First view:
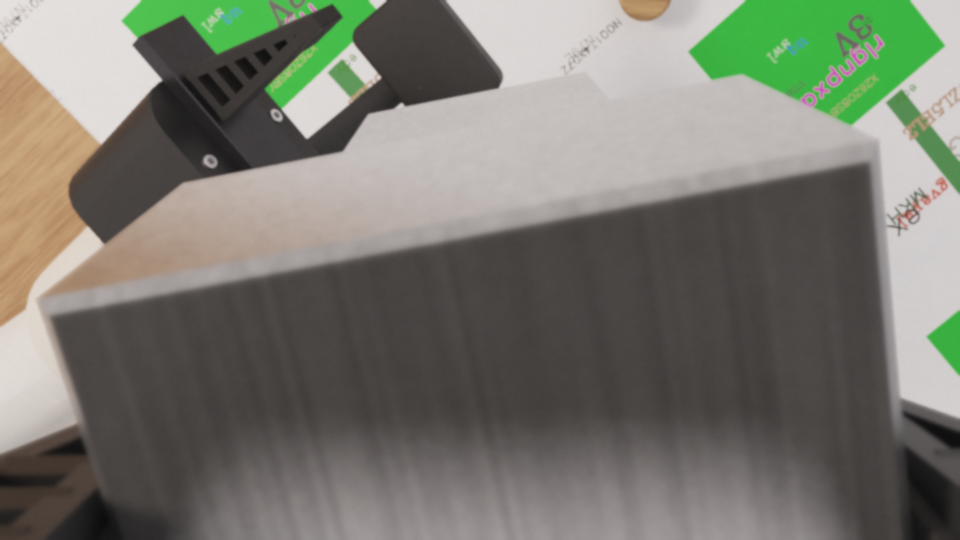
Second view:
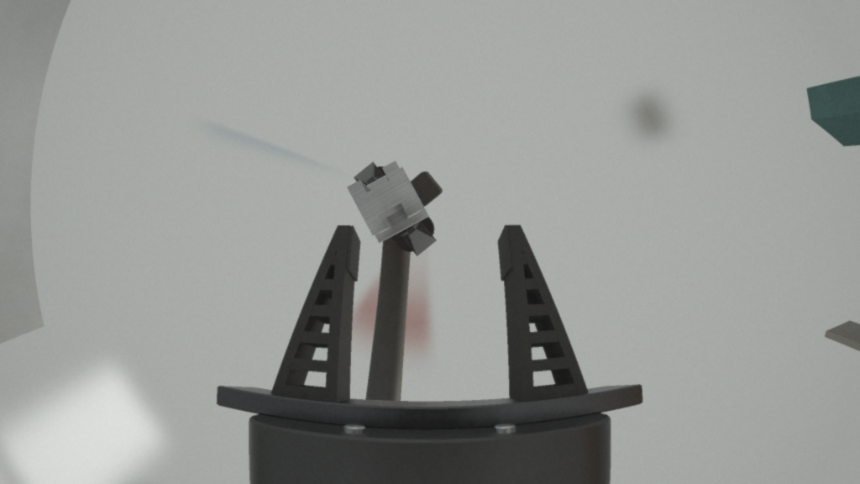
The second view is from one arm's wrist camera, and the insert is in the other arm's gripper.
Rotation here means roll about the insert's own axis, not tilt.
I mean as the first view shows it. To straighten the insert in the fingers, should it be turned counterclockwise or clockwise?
clockwise

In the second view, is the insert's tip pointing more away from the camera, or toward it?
toward

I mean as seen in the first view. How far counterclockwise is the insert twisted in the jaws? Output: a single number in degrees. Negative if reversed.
10.6

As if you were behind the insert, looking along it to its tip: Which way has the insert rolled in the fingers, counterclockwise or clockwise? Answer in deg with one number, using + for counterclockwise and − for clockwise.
10.6
